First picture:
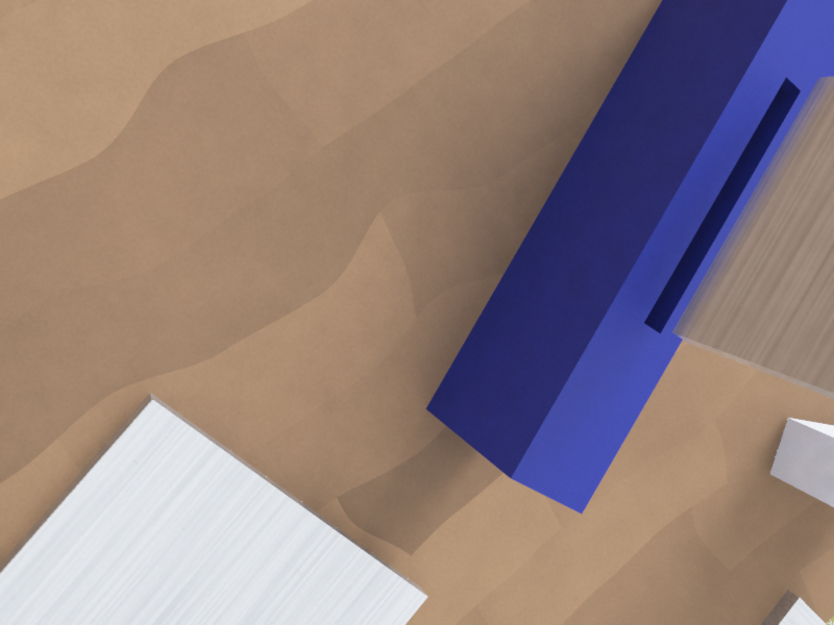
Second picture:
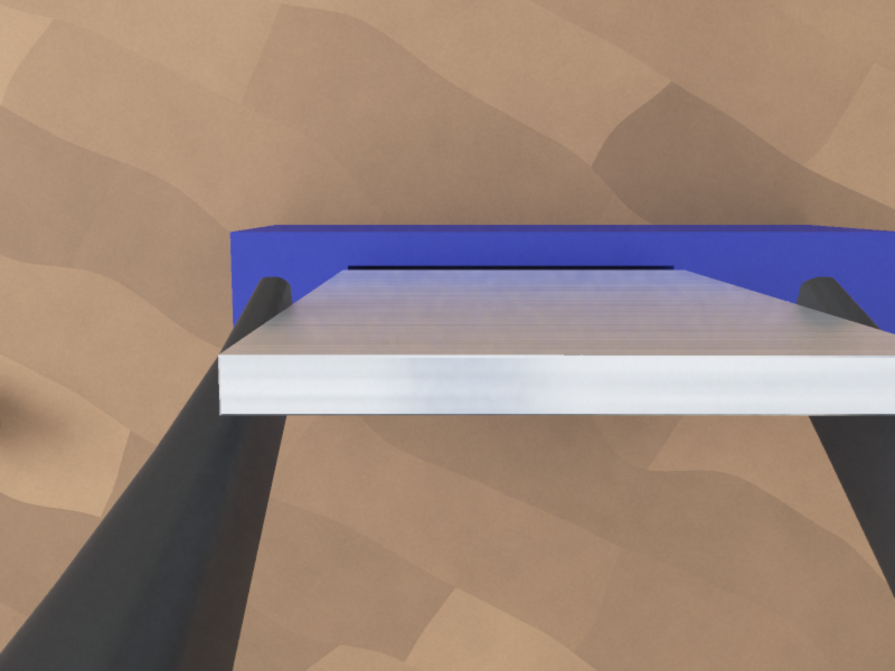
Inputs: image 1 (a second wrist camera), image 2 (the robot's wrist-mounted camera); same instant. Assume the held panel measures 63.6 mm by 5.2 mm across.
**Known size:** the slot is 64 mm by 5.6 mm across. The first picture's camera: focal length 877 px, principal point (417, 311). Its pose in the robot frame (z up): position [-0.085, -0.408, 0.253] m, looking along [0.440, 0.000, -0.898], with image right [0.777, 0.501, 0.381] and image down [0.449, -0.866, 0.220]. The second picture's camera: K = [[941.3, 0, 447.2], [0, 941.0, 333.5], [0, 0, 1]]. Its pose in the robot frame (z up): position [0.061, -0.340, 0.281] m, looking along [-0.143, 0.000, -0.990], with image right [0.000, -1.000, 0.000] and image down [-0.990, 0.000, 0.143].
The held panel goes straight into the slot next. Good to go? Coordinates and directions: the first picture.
Yes. It's lined up and straight, so guide it straight in.
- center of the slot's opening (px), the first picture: (722, 206)
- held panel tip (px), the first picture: (752, 210)
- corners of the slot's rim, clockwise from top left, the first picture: (786, 77), (800, 91), (660, 334), (643, 323)
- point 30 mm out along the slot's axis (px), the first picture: (829, 223)
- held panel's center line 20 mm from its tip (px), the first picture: (826, 222)
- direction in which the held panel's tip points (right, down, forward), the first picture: [-0.38, -0.22, 0.90]
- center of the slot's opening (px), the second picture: (510, 279)
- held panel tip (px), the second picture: (513, 283)
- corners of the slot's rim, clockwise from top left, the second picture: (347, 265), (674, 265), (673, 294), (348, 294)
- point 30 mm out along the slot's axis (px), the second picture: (522, 295)
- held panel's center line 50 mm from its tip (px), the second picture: (538, 317)
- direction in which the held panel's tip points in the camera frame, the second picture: [0.00, -0.14, 0.99]
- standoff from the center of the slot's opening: 0.0092 m
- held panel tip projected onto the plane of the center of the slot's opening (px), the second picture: (510, 279)
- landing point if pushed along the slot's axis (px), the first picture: (723, 205)
